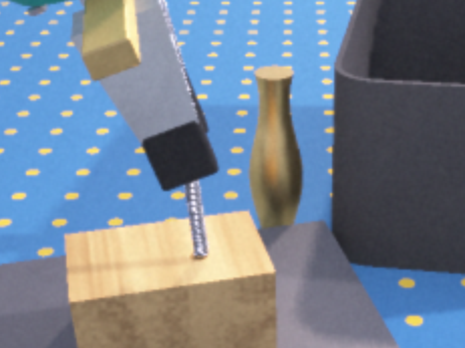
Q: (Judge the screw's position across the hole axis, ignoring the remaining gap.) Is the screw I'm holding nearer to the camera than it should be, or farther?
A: It's nearer than it should be.
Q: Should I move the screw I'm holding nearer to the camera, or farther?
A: I should move it farther.
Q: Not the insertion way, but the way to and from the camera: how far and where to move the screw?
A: 2.5 mm farther from the camera
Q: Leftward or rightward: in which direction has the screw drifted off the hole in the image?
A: Rightward
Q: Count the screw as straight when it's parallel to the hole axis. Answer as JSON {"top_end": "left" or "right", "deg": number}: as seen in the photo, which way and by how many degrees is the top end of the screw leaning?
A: {"top_end": "left", "deg": 3.2}
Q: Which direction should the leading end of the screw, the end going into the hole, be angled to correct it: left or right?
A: left
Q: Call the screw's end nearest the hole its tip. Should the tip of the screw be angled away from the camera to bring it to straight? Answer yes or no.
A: yes
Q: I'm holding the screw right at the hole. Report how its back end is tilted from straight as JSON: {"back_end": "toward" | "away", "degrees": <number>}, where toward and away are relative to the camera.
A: {"back_end": "away", "degrees": 5.5}
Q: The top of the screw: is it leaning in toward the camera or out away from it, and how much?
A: Out away from the camera, 5.5 degrees
